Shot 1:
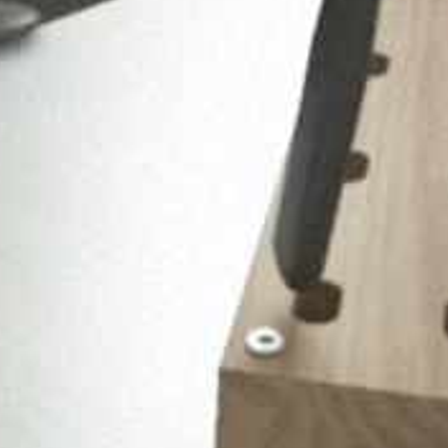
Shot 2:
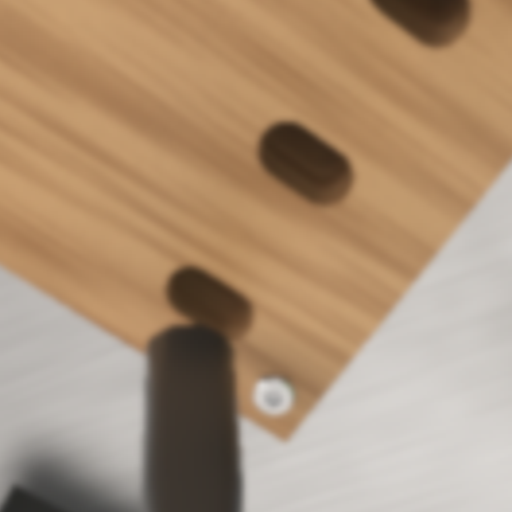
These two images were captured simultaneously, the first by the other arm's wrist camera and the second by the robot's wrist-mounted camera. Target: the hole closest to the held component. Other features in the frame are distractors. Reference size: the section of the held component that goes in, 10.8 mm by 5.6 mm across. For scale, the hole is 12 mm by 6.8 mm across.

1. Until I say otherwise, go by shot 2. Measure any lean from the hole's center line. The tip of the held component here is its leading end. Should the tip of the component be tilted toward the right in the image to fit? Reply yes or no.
yes
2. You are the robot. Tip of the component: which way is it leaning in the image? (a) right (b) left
b
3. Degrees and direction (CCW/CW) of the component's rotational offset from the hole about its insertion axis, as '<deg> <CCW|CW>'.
30 CCW
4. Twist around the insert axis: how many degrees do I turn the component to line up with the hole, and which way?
30°, clockwise
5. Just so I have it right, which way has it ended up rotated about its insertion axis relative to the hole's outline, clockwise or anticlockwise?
Anticlockwise
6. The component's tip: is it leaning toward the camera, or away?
away
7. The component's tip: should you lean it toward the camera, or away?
toward
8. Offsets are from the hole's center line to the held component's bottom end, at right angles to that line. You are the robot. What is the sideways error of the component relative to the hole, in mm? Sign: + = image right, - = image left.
-1.4 mm
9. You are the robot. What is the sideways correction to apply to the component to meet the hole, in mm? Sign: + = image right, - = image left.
+1.4 mm
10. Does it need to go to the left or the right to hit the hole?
right
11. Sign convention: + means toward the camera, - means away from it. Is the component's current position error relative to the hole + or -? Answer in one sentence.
The error is -.
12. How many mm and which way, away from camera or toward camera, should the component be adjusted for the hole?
3.5 mm toward the camera.
